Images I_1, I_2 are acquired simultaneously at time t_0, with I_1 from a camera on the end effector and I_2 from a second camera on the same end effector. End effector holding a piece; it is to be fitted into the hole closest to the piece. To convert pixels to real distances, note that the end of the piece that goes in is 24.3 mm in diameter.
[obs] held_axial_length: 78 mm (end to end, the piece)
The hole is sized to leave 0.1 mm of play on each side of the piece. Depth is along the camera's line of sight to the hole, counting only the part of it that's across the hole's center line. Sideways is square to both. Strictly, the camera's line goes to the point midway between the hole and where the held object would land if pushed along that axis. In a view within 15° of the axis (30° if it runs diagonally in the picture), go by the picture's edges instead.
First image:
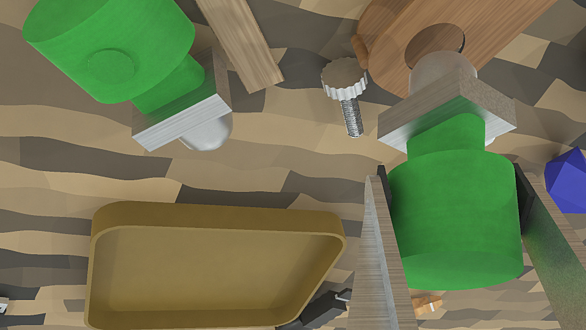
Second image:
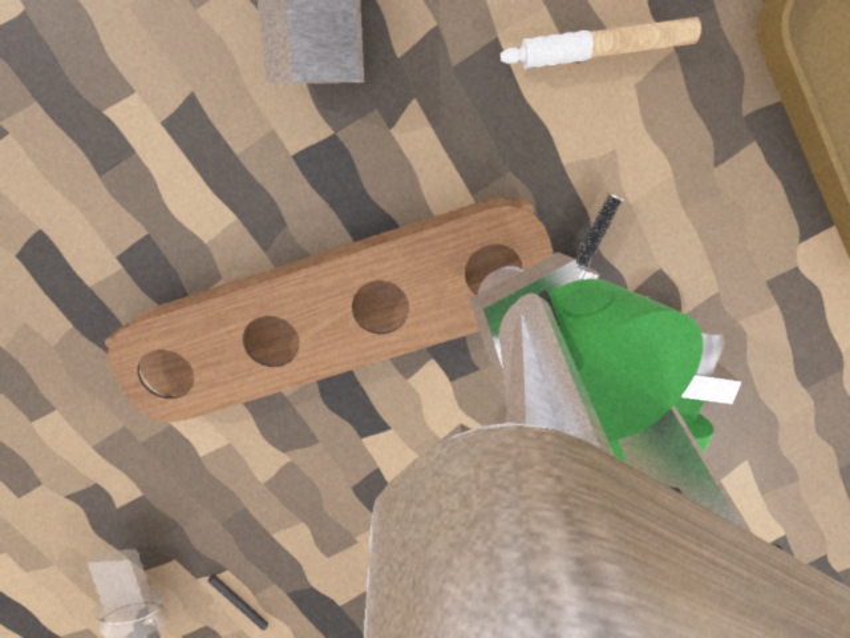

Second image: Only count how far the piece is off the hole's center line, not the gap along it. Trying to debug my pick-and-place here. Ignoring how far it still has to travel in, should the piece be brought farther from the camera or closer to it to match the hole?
Closer

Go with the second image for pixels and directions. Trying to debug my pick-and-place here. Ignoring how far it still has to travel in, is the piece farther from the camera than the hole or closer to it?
Farther

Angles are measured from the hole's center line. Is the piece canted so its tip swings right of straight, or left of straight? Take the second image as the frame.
Left

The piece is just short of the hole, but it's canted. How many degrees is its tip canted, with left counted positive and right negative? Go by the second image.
+17.9°
